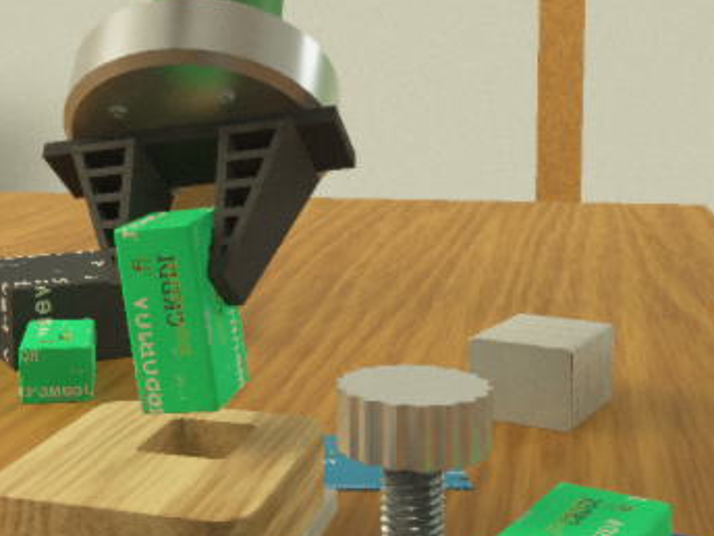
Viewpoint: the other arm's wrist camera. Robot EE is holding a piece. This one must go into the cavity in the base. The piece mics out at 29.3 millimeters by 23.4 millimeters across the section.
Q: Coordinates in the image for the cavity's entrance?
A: [197, 437]
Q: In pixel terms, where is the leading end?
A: [197, 397]
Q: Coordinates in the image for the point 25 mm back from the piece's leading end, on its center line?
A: [184, 312]
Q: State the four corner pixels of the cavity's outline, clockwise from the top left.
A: [132, 451], [174, 417], [259, 424], [224, 460]
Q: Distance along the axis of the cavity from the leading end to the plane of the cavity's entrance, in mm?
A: 11.8 mm
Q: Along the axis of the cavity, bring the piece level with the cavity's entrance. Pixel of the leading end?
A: [197, 437]
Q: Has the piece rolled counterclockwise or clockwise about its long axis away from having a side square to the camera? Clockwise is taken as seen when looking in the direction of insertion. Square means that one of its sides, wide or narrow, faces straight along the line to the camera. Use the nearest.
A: Clockwise
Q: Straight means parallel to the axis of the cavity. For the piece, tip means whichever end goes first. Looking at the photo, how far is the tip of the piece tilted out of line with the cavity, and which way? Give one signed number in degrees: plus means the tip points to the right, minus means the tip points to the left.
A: 7°
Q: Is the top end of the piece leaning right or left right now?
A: Left
